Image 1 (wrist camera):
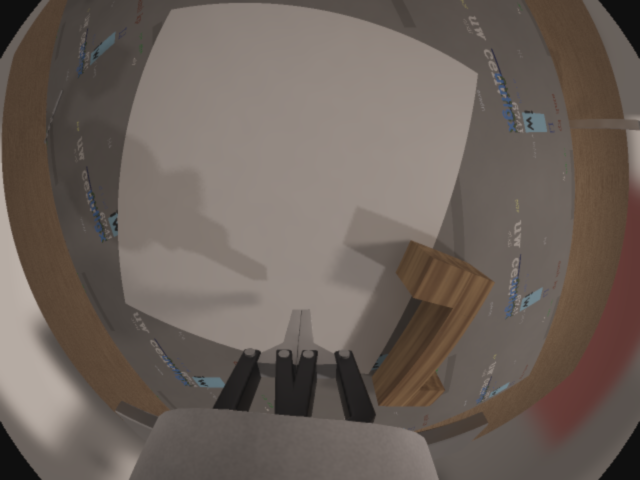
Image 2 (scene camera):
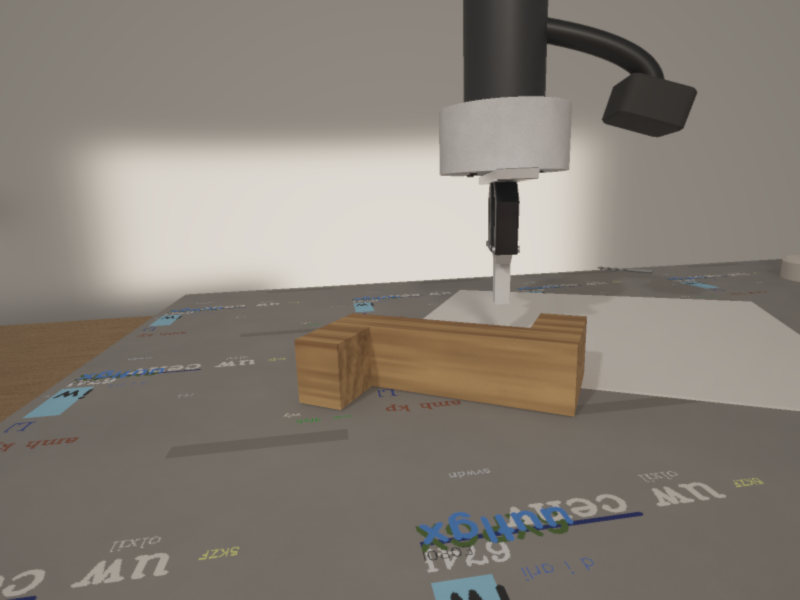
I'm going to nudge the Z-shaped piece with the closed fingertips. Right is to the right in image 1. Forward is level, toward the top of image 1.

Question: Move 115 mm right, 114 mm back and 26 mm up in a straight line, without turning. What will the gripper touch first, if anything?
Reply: Nothing
